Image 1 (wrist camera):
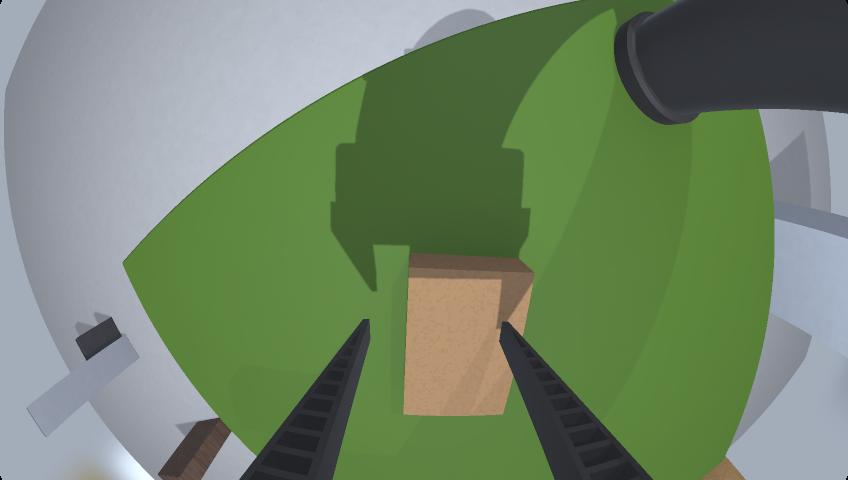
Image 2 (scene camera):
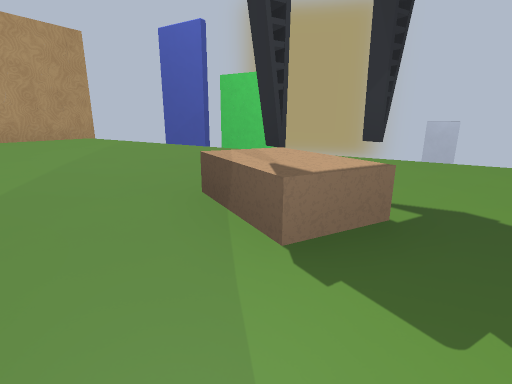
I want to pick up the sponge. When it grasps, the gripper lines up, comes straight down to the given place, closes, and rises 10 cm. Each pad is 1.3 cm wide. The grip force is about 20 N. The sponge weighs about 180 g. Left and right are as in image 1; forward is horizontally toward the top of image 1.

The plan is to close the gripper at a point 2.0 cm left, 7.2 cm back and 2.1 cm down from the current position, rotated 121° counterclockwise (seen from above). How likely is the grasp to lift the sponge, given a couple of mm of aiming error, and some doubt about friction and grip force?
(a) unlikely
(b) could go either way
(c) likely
a
